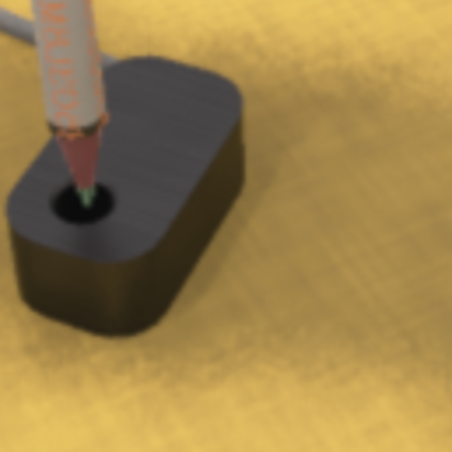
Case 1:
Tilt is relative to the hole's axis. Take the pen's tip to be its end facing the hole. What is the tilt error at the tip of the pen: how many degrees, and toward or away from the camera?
9° toward the camera
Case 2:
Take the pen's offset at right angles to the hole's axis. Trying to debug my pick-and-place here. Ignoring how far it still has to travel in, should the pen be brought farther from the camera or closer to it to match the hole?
Farther
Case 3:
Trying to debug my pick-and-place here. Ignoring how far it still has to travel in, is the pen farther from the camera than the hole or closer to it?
Closer
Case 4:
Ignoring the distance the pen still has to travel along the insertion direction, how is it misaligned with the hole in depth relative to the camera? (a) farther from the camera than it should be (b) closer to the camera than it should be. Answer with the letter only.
b
